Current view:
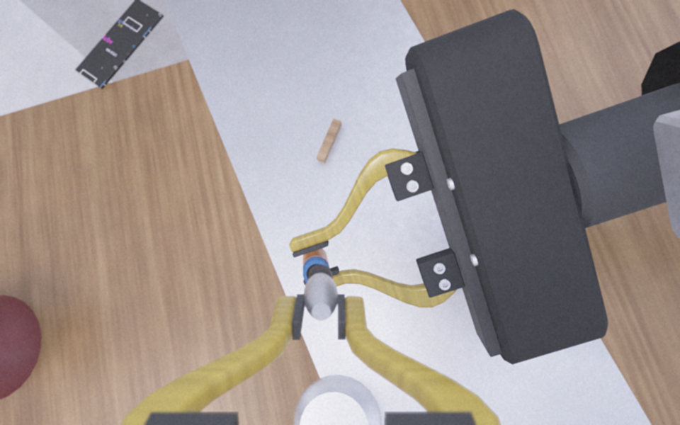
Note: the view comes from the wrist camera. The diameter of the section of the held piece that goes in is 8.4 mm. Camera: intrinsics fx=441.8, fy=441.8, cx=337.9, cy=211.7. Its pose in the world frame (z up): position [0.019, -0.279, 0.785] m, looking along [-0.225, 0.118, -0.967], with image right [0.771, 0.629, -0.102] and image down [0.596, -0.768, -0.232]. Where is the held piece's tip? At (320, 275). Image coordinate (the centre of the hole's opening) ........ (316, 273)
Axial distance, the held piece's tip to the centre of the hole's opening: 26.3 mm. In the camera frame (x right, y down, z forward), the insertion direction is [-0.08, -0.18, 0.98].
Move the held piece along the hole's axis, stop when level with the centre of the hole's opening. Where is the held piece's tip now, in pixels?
(317, 255)

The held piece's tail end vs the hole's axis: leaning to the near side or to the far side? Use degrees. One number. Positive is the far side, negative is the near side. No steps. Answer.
2.4

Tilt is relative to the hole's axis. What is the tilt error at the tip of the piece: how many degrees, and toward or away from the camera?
2.4° toward the camera

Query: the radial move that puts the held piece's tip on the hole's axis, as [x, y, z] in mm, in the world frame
[4.1, -6.2, -3.2]

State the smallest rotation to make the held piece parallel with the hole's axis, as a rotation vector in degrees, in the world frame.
[-3, 0, 1]

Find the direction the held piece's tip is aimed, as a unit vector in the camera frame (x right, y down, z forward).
[-0.05, -0.22, 0.97]

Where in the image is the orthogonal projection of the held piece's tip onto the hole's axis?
(319, 296)

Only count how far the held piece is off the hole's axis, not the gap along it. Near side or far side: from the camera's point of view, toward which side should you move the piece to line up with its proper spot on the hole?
Far side

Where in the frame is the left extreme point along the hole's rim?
(306, 275)

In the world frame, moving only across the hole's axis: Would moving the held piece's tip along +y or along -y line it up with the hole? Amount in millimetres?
-y, 6 mm

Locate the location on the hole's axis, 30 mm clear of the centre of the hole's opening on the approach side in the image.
(319, 300)

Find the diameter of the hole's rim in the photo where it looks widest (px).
21 px

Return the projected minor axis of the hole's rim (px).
20 px

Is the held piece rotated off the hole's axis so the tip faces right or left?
Right

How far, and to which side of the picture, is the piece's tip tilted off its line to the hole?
2.1° to the right

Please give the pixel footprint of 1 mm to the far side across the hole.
2.3

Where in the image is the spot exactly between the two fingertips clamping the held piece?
(320, 301)

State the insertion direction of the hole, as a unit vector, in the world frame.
[-0.39, 0.20, -0.90]

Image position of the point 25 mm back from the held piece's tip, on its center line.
(321, 305)
